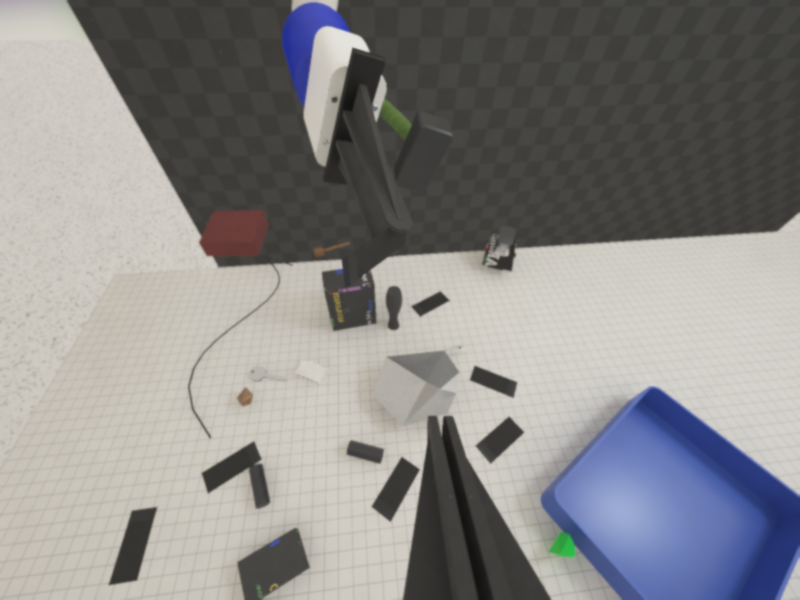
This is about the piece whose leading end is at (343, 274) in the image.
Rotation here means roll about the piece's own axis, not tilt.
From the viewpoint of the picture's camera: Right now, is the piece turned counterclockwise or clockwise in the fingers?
Counterclockwise

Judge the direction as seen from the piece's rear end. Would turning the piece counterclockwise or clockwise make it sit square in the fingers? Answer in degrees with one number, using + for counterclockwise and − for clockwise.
18

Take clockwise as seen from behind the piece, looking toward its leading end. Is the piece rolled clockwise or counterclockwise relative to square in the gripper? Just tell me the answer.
Clockwise
